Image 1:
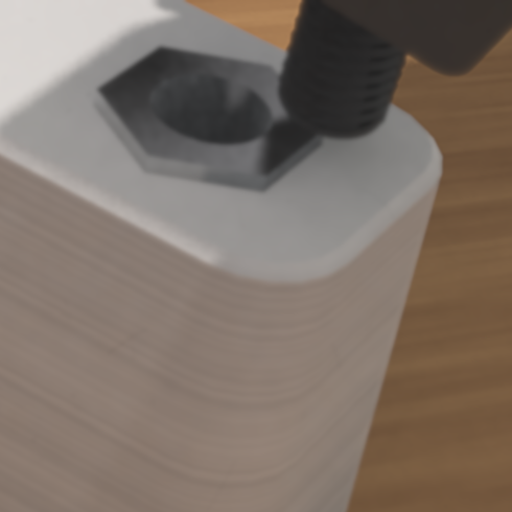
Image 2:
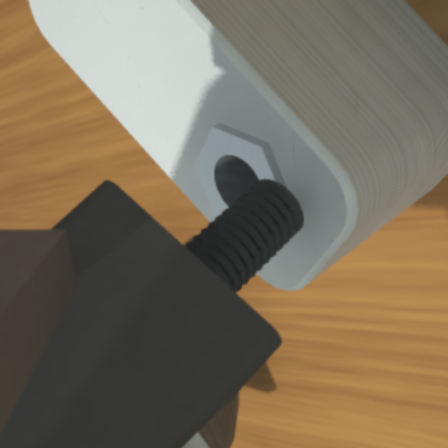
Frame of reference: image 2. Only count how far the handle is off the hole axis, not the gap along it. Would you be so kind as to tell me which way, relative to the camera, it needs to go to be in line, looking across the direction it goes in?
Away from the camera

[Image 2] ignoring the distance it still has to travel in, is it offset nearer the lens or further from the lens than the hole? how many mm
nearer the lens, 8.5 mm

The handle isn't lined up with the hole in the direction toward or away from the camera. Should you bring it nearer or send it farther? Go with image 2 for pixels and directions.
Farther

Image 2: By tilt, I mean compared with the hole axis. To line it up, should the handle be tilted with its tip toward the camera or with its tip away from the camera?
Tilt it 7° with its tip away from the camera.

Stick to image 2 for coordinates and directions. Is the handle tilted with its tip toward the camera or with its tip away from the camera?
It's tilted 7° with its tip toward the camera.

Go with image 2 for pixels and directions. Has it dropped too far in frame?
Yes

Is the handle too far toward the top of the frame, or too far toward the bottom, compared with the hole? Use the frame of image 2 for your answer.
Too far toward the bottom

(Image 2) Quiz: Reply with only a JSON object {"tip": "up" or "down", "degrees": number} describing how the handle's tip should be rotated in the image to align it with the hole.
{"tip": "down", "degrees": 9}

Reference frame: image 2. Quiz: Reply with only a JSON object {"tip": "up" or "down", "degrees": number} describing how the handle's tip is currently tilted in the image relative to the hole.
{"tip": "up", "degrees": 9}

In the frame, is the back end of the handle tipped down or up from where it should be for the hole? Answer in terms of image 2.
down
